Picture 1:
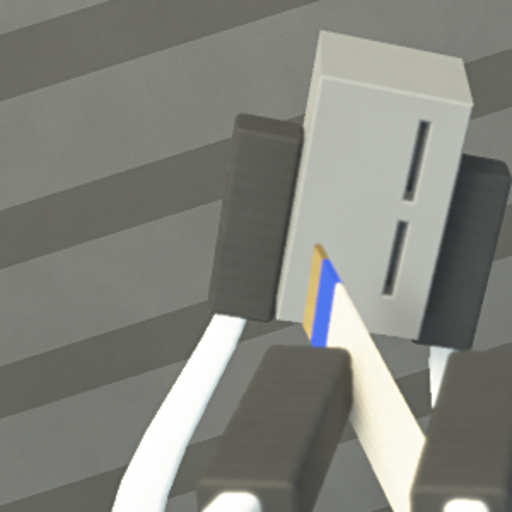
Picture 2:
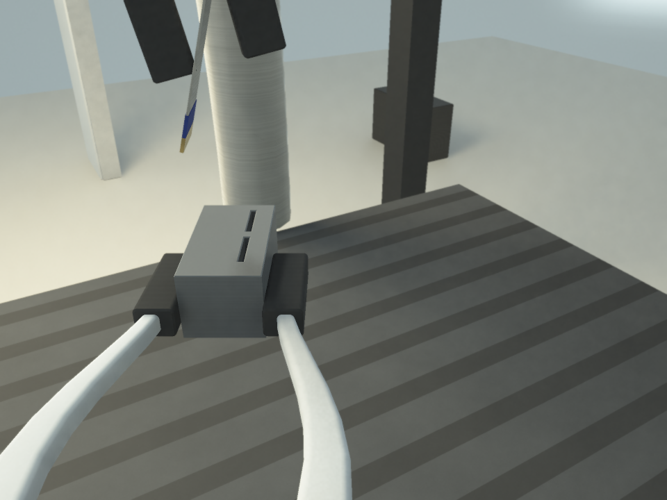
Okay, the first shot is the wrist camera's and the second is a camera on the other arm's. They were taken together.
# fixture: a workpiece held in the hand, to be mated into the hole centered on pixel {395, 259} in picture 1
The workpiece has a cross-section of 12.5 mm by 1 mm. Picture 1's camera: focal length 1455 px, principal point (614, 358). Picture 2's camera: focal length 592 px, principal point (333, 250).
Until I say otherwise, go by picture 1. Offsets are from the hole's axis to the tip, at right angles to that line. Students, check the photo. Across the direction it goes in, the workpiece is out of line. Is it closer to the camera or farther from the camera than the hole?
Closer

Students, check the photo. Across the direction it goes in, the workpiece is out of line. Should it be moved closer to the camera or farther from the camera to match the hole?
Farther

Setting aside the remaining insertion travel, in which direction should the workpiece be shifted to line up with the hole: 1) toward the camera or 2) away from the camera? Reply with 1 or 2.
2

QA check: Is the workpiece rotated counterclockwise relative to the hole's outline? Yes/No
Yes

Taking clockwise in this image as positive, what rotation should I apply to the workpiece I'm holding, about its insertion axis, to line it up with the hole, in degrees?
+3°

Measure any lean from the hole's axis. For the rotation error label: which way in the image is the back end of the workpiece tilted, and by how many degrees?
Right, 15°

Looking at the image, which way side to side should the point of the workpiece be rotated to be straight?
Right

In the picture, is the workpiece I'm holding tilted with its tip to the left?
Yes

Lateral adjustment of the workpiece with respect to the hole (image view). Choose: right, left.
Right

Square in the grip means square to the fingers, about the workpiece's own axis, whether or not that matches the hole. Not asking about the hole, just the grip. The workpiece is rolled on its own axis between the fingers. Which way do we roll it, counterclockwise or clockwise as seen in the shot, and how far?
Counterclockwise, 14°

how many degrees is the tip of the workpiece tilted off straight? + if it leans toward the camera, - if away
+5°
